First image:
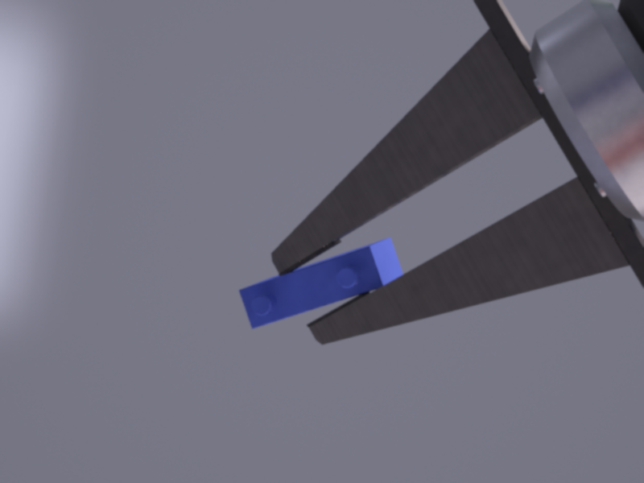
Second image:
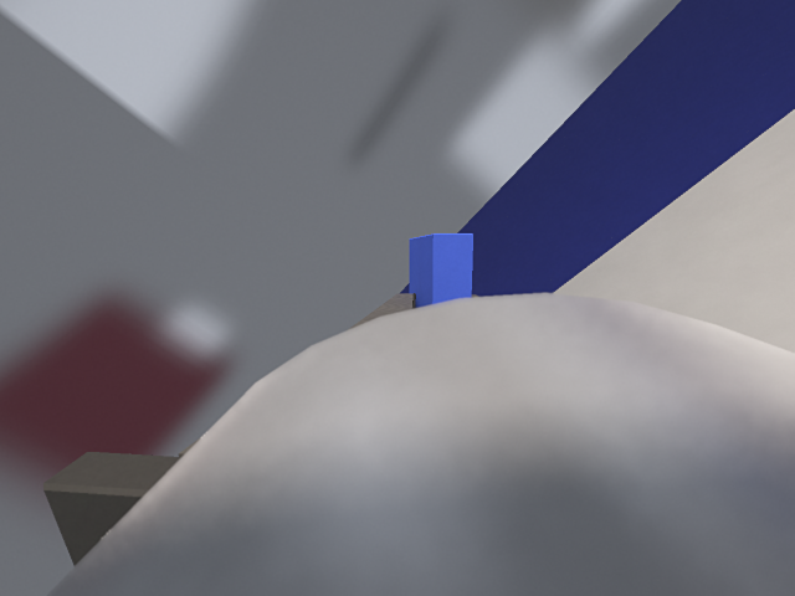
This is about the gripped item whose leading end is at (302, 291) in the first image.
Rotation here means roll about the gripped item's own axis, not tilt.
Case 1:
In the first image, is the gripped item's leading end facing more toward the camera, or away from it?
toward
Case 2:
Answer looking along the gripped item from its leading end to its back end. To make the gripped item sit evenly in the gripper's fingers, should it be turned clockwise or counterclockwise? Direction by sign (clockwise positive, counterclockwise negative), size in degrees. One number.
-11
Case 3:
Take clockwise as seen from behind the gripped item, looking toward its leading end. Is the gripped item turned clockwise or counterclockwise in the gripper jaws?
counterclockwise
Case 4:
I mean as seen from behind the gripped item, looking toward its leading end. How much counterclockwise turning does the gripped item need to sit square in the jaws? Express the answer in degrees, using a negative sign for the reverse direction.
-11
